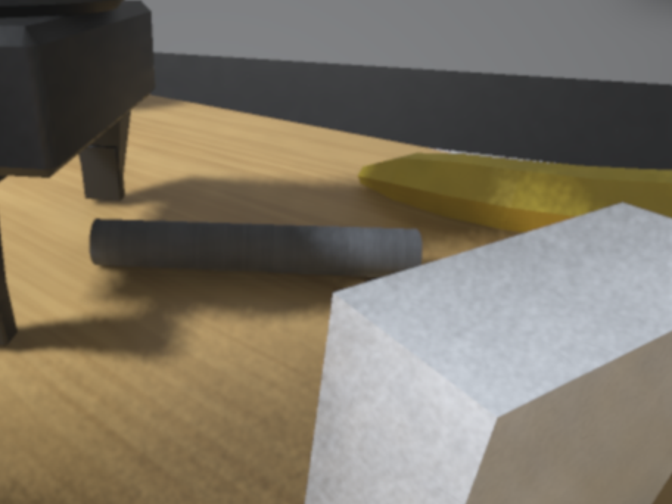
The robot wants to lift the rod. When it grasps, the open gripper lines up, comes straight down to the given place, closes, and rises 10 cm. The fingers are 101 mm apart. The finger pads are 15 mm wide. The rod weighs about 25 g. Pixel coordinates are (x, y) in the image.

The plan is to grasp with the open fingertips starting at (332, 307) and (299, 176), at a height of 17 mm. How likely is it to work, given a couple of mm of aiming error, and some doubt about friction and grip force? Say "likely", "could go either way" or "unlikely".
unlikely
